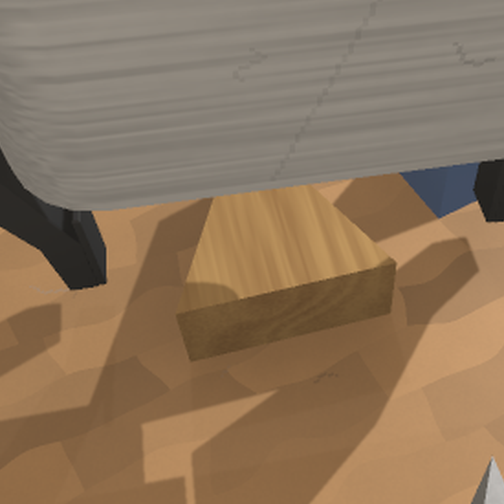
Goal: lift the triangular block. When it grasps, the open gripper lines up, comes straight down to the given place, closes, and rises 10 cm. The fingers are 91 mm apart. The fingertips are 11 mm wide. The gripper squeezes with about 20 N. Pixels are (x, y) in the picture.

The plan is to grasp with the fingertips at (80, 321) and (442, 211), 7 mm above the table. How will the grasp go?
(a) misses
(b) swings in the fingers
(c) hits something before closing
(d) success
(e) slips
d
